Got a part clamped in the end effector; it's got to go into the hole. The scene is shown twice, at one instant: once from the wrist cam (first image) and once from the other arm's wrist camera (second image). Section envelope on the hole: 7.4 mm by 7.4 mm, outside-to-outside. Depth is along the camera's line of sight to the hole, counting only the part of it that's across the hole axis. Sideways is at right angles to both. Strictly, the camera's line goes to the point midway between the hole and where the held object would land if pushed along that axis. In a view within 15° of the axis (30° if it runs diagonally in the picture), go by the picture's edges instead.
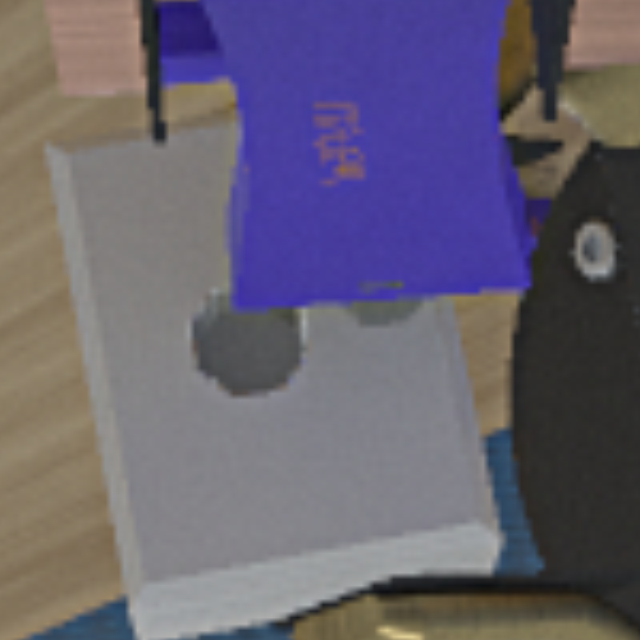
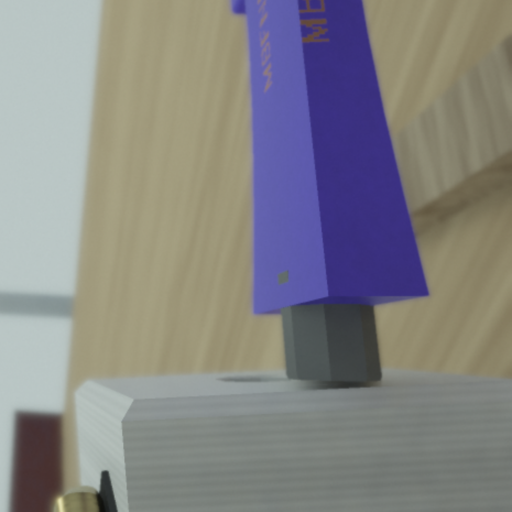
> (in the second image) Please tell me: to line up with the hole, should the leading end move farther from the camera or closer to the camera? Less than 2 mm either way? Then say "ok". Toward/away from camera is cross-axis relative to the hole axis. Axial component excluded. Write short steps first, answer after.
The second image: leading end at (333, 380), hole at (260, 378)
The first image: leading end at (380, 280), hole at (249, 338)
Let g be the gap along the axis, d the offset away from the second image's camera, and s the offset to the right in the second image
s ≈ 5.9 mm
In the second image it looks -0.3 mm out along the axis: 1.0 g + 0.08 d = -0.3
In the first image it looks 9.1 mm across the axis (right is positive): -0.96 d + 0.29 s = 9.1
Solving: g = 0.3 mm, d = -7.7 mm
So: farther
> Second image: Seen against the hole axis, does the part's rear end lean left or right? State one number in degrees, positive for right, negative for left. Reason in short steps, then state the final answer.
Leading end at (333, 380)
30 mm back along its center line: (299, 47)
If it were straight, that would be at (286, 41)
The difference has a component of 13.6 px right
At about 12.15 px/mm, that's 13.6 / 12.15 = 1.1 mm
Its rear end leans asin(1.1 / 30) = 2° that way, so its leading end points left
So: 2
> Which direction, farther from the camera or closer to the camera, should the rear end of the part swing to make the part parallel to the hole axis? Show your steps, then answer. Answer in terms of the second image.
If it were straight, the part would be seen about 85° from end-on
It's seen about 89° from end-on
Its rear end leans 89 - 85 = 4° farther from the camera, so its leading end points closer to the camera
So: closer
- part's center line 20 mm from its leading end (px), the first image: (372, 177)
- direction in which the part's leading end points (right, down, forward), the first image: [0.12, 0.29, 0.95]
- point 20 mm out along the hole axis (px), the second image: (236, 177)
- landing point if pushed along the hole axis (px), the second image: (333, 384)
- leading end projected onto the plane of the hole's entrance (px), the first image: (380, 282)
